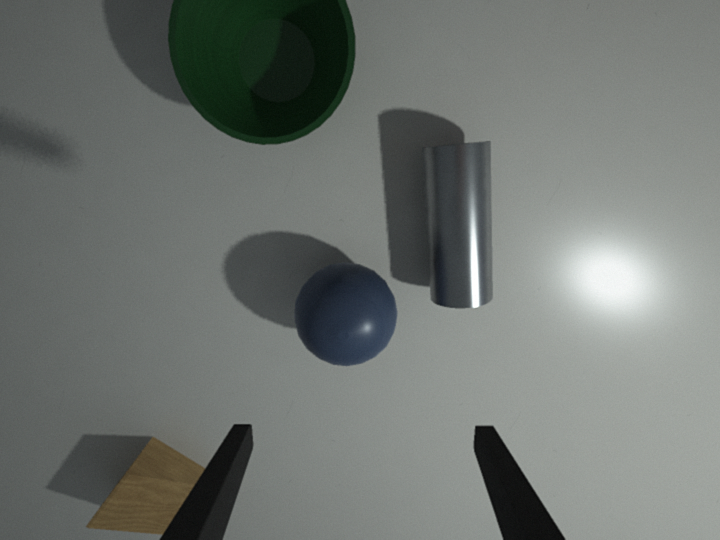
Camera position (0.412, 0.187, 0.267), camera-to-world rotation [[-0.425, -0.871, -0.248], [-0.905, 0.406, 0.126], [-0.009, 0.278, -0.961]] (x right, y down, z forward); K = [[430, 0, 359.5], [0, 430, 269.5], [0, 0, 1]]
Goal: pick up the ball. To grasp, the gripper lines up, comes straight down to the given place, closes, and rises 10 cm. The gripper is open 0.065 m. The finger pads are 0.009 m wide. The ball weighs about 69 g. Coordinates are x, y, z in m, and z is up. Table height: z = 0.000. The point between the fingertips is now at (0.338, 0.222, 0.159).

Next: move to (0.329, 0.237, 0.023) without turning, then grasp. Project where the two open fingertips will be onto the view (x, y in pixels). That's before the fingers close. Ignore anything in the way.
(292, 310) and (399, 310)

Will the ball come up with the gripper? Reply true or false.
true
